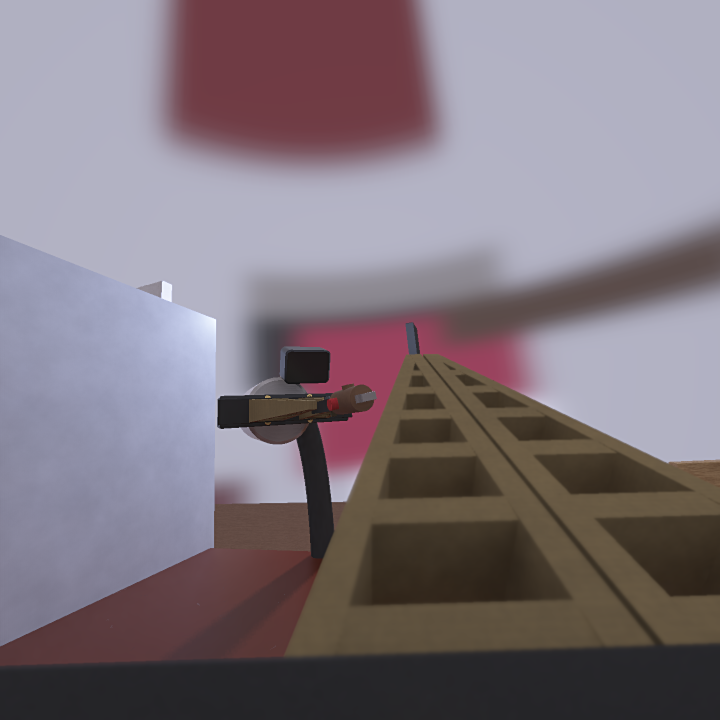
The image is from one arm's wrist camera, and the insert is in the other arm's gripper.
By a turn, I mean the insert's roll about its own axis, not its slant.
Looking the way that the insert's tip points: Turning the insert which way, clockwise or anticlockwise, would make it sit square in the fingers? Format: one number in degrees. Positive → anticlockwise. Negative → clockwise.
9
